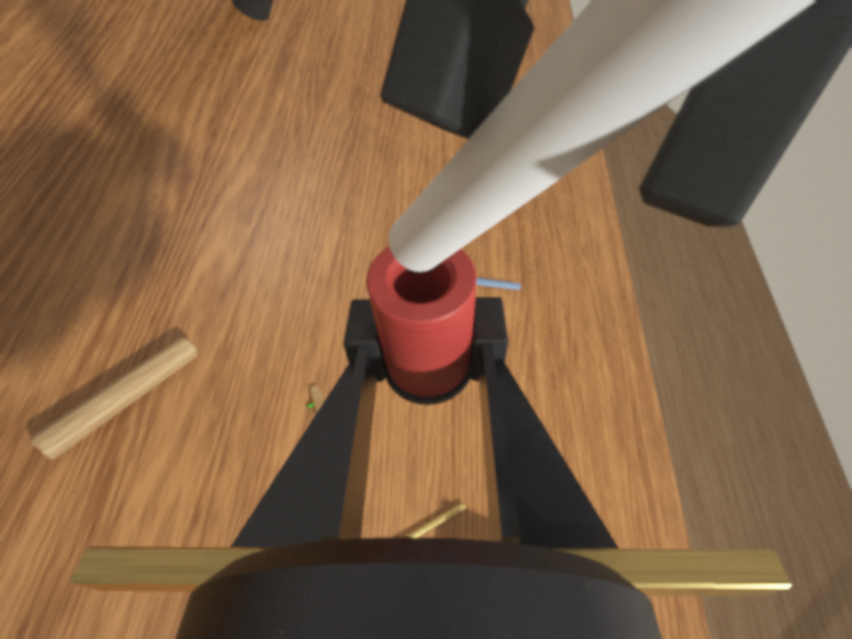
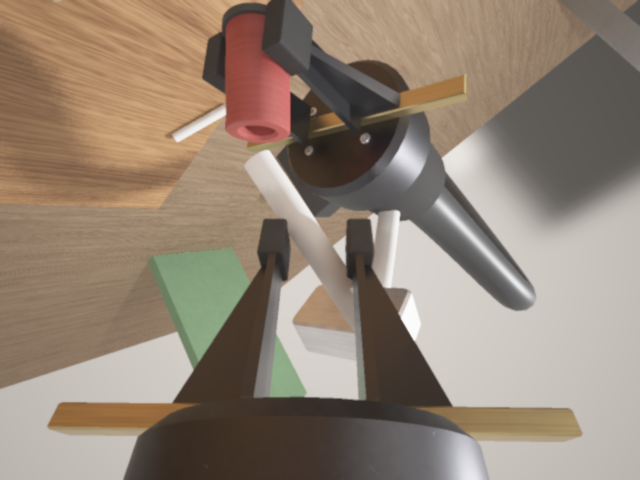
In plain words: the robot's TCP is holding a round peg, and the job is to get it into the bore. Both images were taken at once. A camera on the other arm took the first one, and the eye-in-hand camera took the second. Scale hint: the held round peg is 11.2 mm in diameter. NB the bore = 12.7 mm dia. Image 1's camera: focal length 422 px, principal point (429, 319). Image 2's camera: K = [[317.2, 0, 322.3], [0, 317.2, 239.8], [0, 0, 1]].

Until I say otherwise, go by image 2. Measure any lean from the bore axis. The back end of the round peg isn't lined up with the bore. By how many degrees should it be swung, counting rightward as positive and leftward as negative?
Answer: -33°
